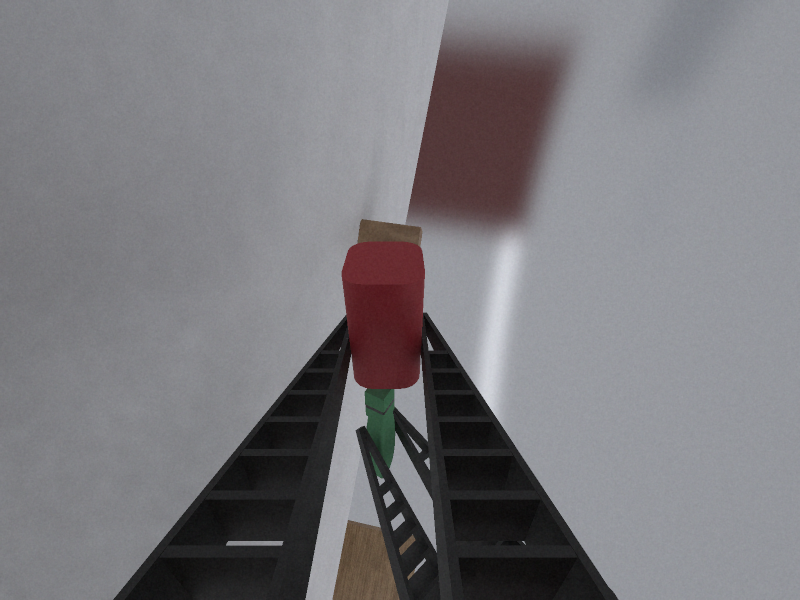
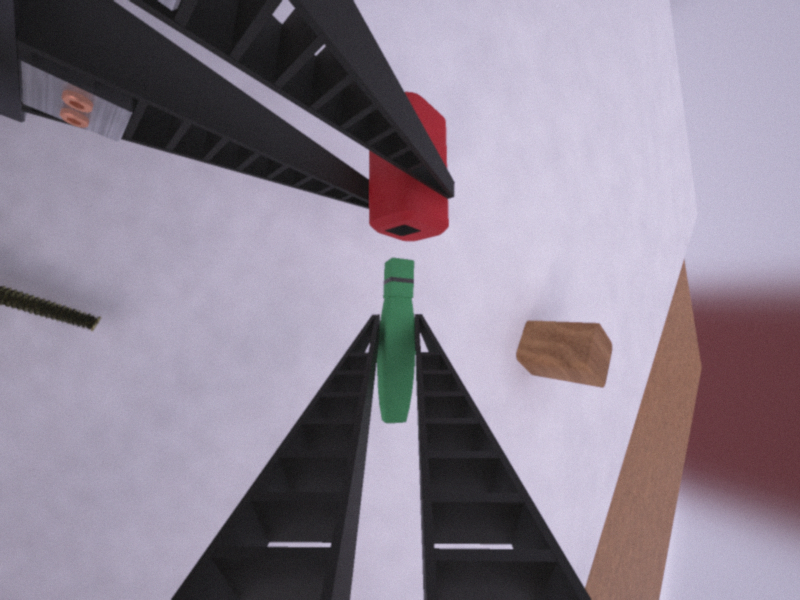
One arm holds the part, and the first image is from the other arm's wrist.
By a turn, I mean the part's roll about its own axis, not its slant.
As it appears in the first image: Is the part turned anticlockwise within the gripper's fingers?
Yes
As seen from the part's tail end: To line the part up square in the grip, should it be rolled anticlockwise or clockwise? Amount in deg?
22° anticlockwise
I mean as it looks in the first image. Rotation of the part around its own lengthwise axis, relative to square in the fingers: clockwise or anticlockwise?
Anticlockwise
